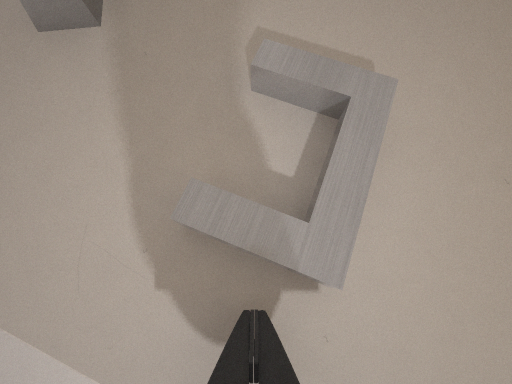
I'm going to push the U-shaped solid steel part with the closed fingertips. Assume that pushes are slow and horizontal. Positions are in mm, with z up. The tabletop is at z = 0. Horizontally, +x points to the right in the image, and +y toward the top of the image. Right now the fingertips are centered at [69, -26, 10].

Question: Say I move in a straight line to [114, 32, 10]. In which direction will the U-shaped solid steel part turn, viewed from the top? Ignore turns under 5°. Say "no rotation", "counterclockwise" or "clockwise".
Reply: counterclockwise
